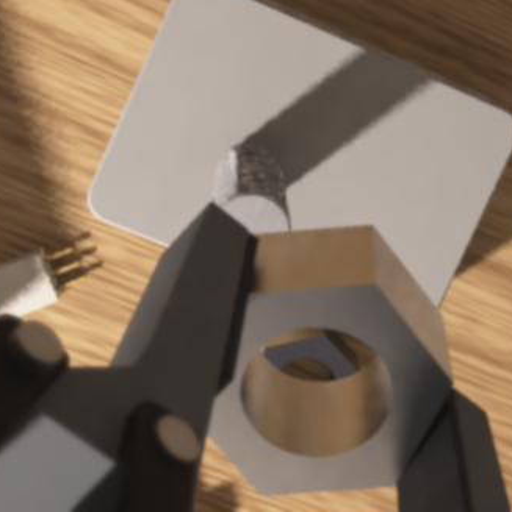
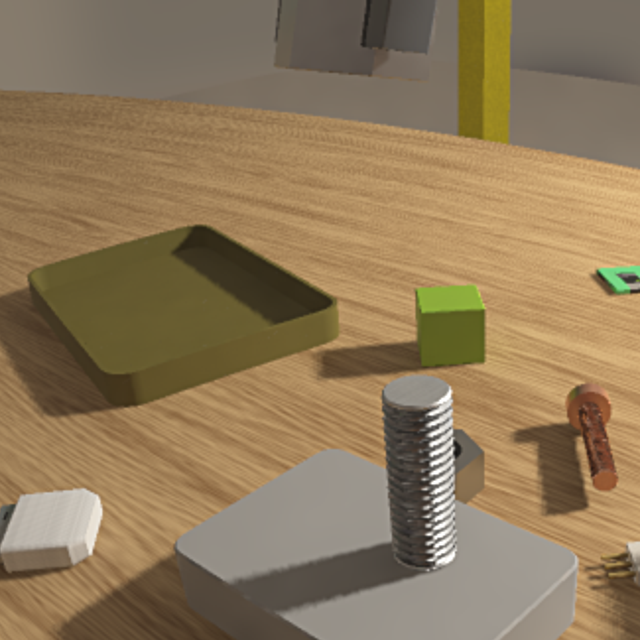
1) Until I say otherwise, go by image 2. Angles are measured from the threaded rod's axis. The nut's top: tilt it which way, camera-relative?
Toward the camera.

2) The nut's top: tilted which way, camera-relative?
Away from the camera.

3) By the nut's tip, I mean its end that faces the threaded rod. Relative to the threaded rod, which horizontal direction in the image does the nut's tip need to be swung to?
Right

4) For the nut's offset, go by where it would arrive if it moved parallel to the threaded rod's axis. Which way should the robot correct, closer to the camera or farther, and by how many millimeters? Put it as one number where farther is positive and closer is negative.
+8.0 mm

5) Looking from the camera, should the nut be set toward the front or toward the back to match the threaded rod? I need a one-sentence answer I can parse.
It should be set toward the back.

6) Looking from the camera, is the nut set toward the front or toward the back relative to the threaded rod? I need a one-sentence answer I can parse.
It is set toward the front.

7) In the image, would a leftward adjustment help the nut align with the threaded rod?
No

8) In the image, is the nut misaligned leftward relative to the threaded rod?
Yes

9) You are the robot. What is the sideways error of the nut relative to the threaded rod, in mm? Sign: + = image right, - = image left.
-13.4 mm
